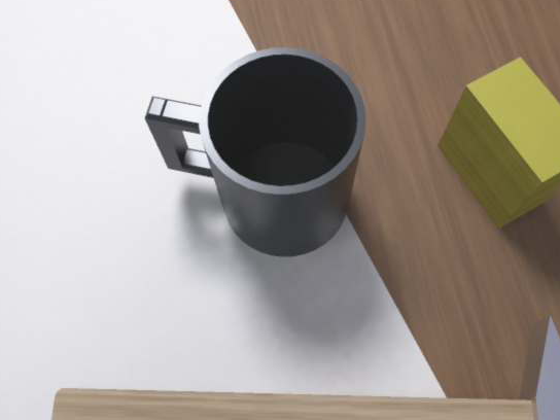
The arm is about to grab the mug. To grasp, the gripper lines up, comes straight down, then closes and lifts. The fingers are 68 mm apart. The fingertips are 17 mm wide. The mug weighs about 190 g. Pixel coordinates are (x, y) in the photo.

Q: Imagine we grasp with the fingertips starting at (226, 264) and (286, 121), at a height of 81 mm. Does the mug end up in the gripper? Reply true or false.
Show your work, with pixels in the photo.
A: Way in: clear.
The fingers overlap it by 6 mm from their tips.
Width at the pads: 4 mm
Once gripped, the pads press on it head-on.
Weight: about 190 g
Center of mass: (272, 165), 33 mm horizontally from the middle of where it's gripped
The pads can hold that.
Answer: true
